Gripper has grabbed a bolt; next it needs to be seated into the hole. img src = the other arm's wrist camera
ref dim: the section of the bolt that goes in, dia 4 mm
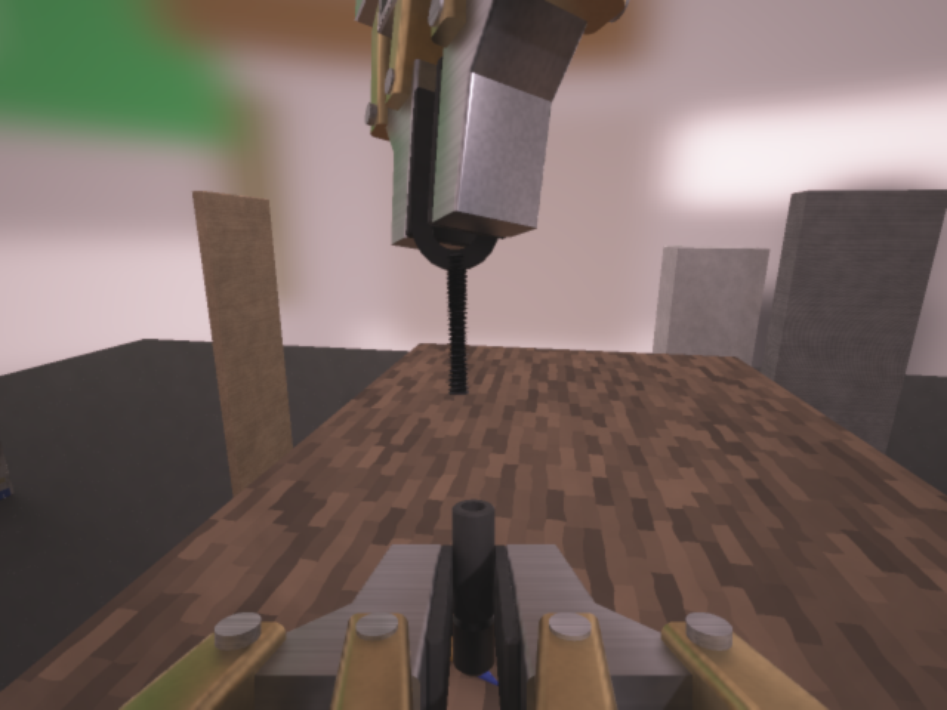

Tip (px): (458, 394)
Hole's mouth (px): (473, 506)
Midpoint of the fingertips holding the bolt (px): (455, 237)
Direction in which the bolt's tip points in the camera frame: [0.02, 1.00, 0.02]
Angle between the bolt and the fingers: 4 degrees
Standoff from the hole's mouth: 18.9 mm
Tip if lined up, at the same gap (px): (473, 397)
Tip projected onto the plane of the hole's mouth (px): (459, 496)

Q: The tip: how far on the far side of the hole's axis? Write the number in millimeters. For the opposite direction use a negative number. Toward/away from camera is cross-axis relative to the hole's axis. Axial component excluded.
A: 4.9

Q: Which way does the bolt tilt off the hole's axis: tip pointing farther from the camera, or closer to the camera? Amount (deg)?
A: Closer, 2 degrees
